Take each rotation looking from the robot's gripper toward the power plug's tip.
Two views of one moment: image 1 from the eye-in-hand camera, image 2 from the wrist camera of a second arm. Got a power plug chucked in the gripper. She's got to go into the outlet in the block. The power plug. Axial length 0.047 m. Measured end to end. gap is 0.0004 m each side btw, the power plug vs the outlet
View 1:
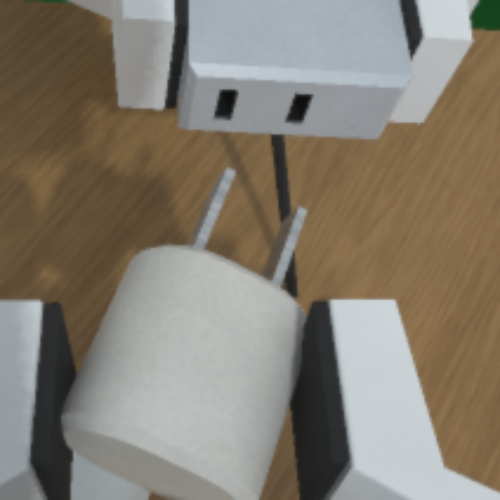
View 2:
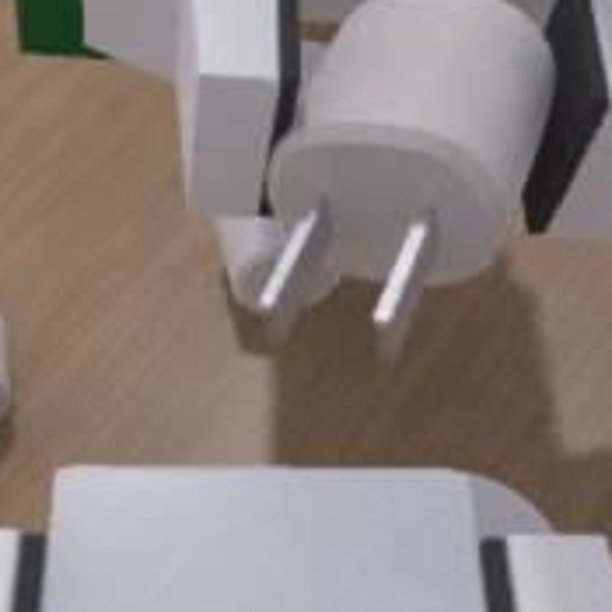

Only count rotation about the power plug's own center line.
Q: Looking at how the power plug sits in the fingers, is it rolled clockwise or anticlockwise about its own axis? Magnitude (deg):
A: clockwise, 18.5°
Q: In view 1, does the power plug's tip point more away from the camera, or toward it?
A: away
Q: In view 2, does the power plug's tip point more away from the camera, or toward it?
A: toward
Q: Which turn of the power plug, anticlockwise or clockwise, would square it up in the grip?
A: anticlockwise
